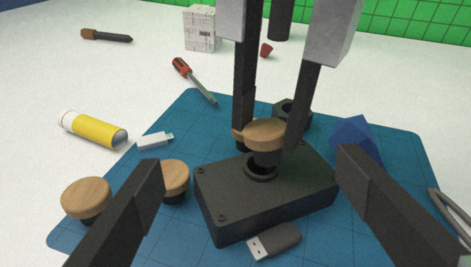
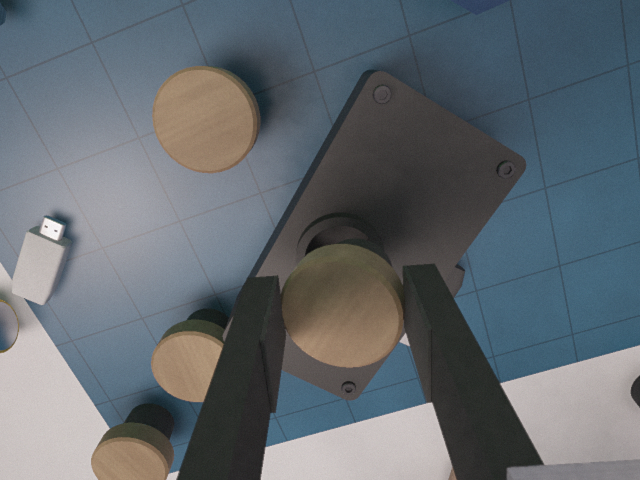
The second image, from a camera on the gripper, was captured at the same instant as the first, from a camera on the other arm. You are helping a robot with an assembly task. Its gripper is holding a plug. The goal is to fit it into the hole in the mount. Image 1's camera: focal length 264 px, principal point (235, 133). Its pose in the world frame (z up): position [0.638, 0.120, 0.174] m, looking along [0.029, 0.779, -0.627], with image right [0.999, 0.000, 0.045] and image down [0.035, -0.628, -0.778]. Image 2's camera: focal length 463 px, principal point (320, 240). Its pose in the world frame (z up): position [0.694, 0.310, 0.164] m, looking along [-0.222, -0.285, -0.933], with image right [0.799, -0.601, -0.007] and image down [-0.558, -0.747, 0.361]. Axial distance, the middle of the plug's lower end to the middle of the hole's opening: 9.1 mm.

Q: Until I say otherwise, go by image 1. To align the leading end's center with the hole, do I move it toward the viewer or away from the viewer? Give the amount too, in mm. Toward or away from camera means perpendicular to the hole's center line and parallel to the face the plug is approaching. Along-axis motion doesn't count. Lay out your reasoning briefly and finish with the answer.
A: Image 1: leading end at (268, 158), hole at (261, 164)
Image 2: leading end at (357, 271), hole at (340, 259)
Let g be the gap along the axis, d the offset away from image 1's camera, and s the offset to the right in image 1
s ≈ 4.4 mm
In image 1 it looks 5.2 mm out along the axis: 0.71 g + 0.71 d - 0.01 s = 5.2
In image 2 it looks 3.7 mm out along the axis: 0.4 g - 0.86 d - 0.32 s = 3.7
Solving: g = 9.1 mm, d = -1.7 mm
Answer: 1.7 mm away
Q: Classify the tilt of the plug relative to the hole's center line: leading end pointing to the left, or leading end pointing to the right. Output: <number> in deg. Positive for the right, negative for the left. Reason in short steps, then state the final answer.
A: Leading end at (268, 158)
20 mm back along its center line: (265, 135)
If it were straight, that would be at (272, 137)
The difference has a component of 6.6 px to the left
At about 1.47 px/mm, that's 6.6 / 1.47 = 4.5 mm
Its back end leans asin(4.5 / 20) = 13° that way, so its leading end points to the right
Answer: 13
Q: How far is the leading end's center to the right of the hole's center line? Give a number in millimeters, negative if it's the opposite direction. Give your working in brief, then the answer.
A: Leading end at (268, 158), hole at (261, 164)
Gap along the axis ≈ 9.1 mm
Pushed straight in, it lands at (266, 167)
Its miss has a component of 6.0 px to the right
Scale that way ≈ 1.34 px/mm
Offset = 6.0 / 1.34 = 4.5 mm
Answer: 4.5
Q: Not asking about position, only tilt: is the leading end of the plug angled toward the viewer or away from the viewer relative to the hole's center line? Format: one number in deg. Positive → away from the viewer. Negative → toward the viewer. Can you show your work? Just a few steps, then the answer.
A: If it were straight, the plug would be seen about 47° from end-on
It's seen about 53° from end-on
Its back end leans 53 - 47 = 6° away from the viewer, so its leading end points toward the viewer
Answer: -6
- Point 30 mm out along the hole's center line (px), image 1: (266, 133)
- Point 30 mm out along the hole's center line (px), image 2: (344, 307)
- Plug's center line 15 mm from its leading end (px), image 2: (347, 295)
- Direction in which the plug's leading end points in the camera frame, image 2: [0.25, -0.36, 0.90]
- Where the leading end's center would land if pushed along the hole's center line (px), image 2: (355, 258)
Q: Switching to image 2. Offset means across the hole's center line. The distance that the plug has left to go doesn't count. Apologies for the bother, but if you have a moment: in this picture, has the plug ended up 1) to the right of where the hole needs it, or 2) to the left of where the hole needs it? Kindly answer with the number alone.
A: 1
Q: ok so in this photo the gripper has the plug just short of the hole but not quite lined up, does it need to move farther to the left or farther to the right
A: farther to the left
